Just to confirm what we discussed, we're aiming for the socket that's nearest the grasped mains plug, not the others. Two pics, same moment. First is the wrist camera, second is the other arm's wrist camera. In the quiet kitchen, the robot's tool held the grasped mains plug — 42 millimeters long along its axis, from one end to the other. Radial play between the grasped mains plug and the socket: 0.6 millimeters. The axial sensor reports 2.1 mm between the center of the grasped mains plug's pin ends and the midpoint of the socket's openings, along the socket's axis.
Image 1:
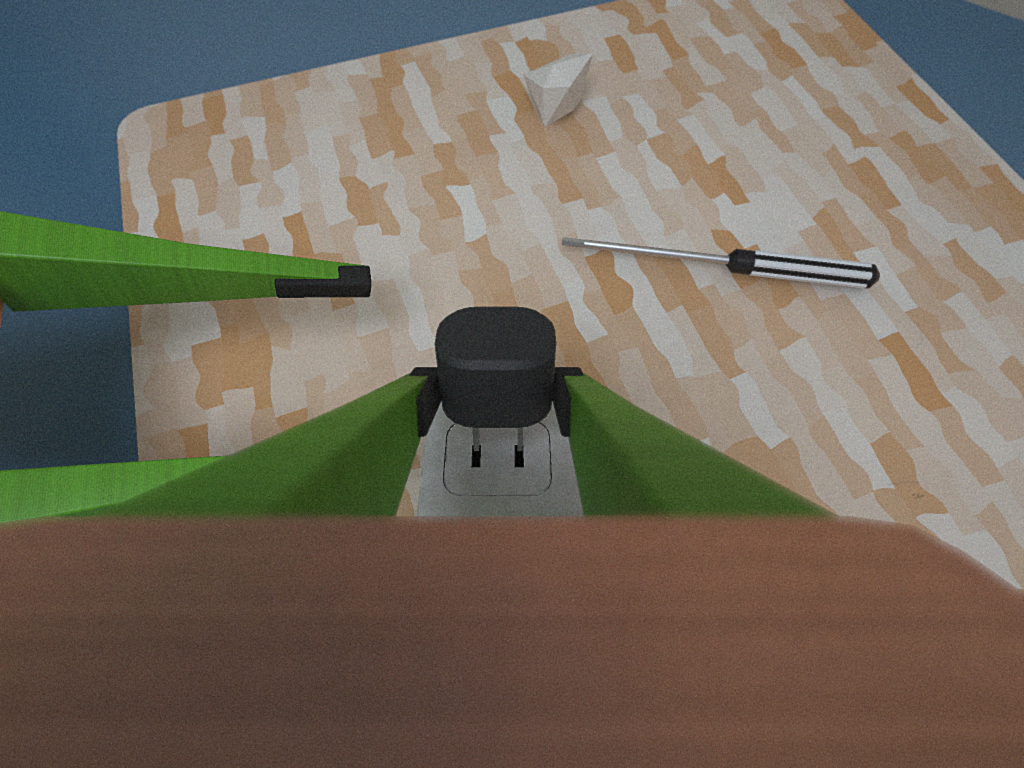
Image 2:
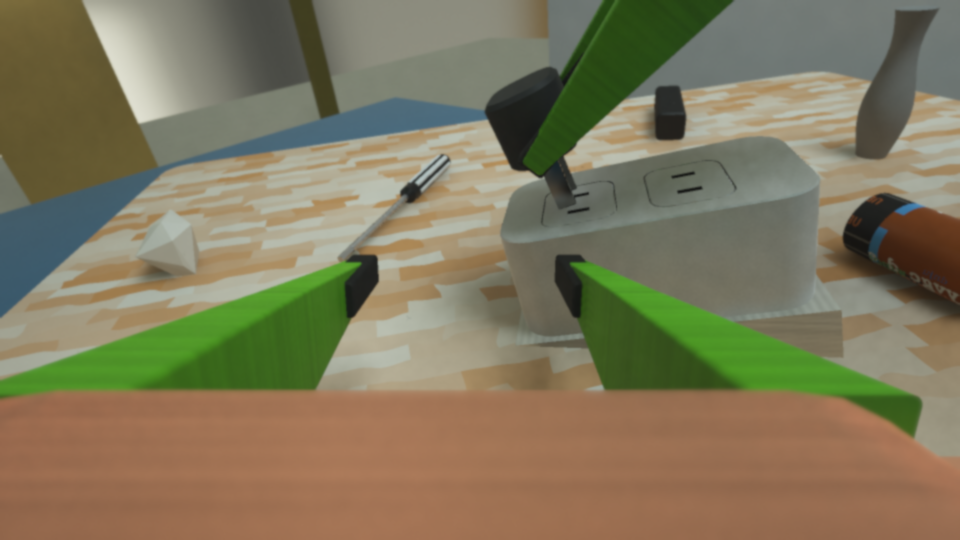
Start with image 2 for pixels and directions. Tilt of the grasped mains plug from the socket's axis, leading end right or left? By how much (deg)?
right, 10°
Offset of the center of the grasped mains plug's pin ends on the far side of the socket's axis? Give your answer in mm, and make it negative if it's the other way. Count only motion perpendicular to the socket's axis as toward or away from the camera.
0.6
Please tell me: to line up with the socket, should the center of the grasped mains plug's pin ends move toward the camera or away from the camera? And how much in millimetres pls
toward, 0.6 mm
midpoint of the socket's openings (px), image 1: (497, 456)
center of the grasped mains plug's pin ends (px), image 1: (498, 443)
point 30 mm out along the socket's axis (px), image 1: (494, 399)
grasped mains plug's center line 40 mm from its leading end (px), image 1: (495, 337)
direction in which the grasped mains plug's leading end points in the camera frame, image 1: [0.00, 0.72, 0.69]
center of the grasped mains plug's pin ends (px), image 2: (568, 198)
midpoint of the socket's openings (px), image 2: (578, 202)
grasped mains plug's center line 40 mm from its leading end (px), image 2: (521, 91)
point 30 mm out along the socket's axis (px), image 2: (561, 119)
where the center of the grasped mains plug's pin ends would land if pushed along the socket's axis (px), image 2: (569, 204)
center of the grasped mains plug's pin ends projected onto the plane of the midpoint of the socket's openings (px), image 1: (498, 446)
